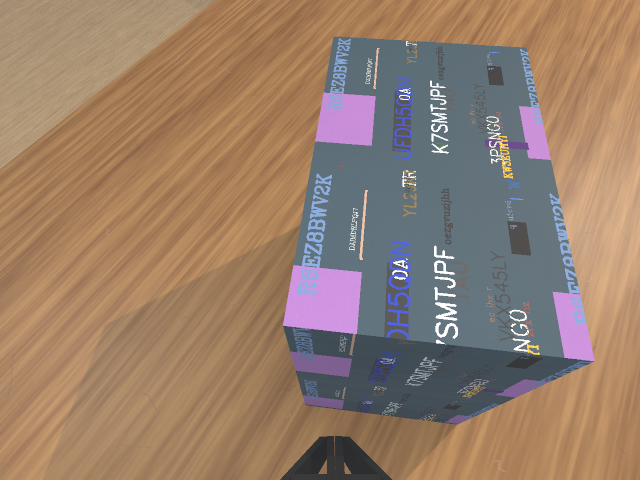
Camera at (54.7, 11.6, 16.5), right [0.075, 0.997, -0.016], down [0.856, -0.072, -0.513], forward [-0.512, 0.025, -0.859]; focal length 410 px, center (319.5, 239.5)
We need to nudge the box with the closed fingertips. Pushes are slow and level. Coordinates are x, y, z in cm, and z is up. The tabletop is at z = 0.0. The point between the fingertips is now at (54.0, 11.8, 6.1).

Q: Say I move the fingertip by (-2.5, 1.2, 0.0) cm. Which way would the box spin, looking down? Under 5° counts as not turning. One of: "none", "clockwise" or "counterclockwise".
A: none

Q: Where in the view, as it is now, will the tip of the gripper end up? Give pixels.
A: (371, 335)

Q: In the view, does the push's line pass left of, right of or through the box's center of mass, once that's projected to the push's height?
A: Through it
